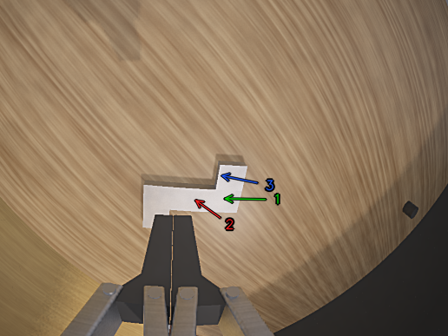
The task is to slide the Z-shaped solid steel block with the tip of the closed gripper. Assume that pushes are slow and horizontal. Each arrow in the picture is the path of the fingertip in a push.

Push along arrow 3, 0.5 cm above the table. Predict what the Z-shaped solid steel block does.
It slides, and turns counterclockwise by about 15° (seen from above).
